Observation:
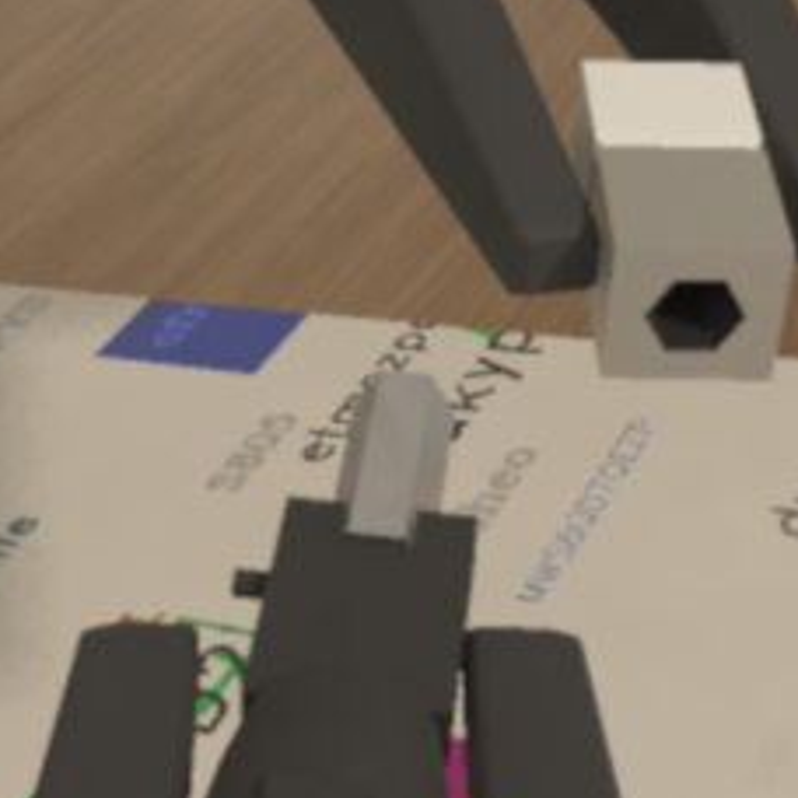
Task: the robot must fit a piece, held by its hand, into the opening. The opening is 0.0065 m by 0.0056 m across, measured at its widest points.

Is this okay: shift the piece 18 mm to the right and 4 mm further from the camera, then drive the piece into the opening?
No. Swing the piece's tail end 8° to the right, pivoting on its tip. Then make that move, and push it straight in.
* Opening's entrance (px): (695, 316)
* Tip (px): (405, 404)
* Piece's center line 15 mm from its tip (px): (371, 586)
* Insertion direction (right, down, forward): [-0.01, -0.60, 0.80]
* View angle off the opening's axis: 38°
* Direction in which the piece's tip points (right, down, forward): [0.12, -0.59, 0.80]
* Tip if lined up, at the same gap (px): (719, 424)
